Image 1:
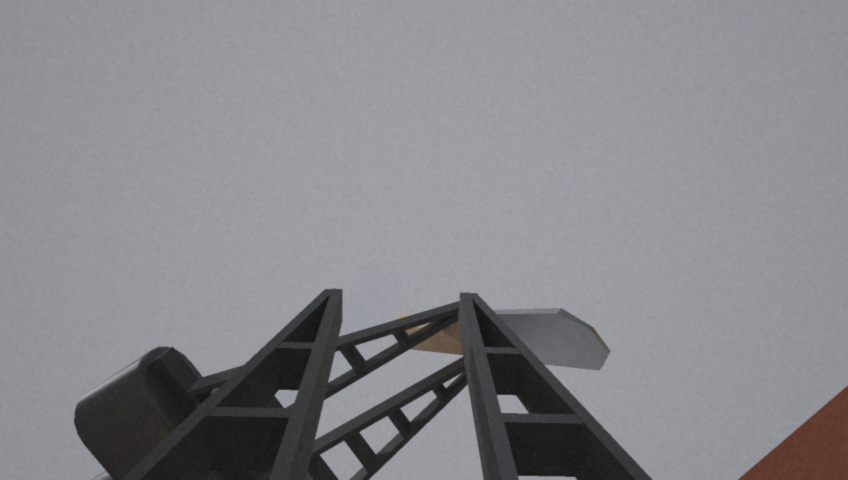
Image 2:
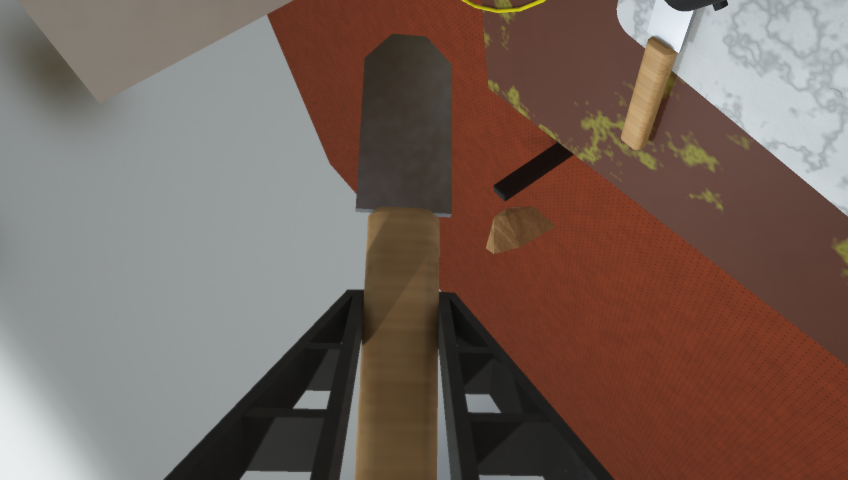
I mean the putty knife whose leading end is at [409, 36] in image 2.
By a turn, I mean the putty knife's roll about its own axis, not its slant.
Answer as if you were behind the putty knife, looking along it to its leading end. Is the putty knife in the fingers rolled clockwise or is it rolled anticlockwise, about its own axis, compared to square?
Clockwise
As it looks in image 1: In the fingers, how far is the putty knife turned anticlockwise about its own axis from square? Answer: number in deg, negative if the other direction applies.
4
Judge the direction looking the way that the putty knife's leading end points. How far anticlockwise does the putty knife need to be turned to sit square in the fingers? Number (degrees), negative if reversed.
4
